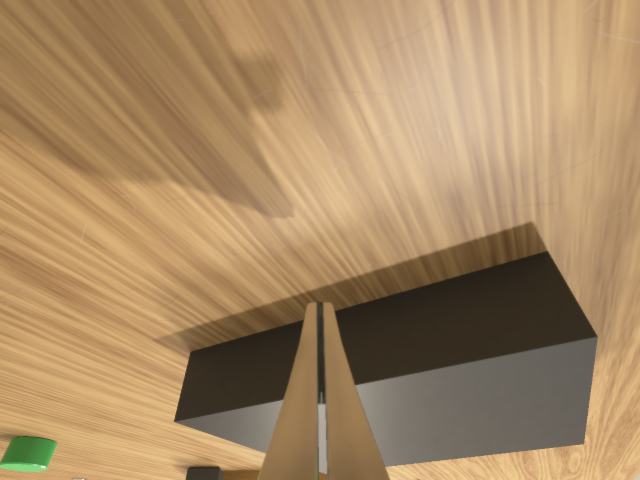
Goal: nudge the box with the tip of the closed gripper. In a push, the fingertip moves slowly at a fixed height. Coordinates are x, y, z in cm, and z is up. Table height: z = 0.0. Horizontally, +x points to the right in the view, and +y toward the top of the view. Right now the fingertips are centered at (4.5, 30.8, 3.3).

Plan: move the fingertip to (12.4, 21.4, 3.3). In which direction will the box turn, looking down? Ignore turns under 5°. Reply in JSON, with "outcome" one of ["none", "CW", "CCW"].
{"outcome": "CW"}
